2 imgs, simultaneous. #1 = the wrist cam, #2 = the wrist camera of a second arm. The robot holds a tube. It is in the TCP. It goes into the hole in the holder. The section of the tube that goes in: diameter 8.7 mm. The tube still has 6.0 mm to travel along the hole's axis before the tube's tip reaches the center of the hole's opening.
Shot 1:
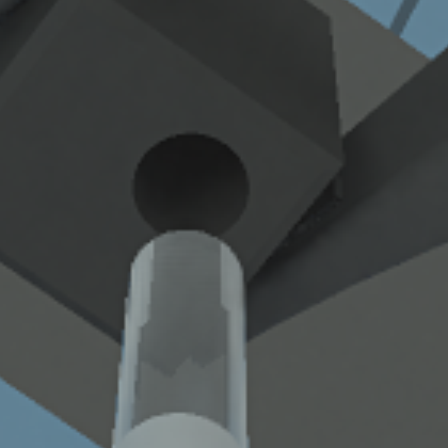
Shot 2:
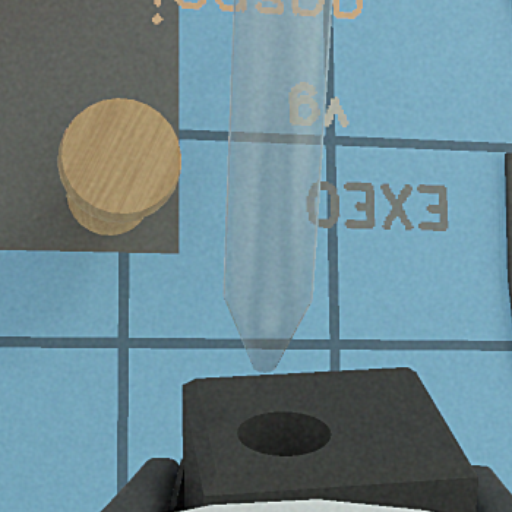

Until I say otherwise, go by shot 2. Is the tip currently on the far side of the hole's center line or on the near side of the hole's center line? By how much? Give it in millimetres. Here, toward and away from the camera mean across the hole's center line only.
far side, 2 mm
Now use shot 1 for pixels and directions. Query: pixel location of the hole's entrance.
(190, 188)
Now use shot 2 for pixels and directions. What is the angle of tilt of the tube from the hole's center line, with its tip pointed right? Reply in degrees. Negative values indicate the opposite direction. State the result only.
-2
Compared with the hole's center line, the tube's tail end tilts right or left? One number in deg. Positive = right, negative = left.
+2
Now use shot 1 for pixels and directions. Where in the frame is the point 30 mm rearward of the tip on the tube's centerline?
(182, 392)
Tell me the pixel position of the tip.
(187, 251)
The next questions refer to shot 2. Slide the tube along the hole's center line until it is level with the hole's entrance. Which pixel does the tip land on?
(263, 422)
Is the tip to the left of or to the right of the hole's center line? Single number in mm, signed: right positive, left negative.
-2
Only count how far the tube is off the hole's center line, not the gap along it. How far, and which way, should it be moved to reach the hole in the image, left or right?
2 mm right
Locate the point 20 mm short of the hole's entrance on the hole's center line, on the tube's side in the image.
(288, 241)
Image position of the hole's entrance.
(284, 433)
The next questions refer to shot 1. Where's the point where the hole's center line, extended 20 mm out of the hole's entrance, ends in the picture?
(185, 283)
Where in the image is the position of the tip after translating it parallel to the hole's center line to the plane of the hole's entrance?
(189, 224)
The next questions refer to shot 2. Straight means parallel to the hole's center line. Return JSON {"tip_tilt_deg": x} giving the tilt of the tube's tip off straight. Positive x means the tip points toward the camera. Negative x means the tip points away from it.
{"tip_tilt_deg": -2}
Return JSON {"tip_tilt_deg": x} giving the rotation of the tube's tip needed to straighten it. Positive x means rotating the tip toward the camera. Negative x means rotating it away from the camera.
{"tip_tilt_deg": 2}
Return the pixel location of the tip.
(264, 367)
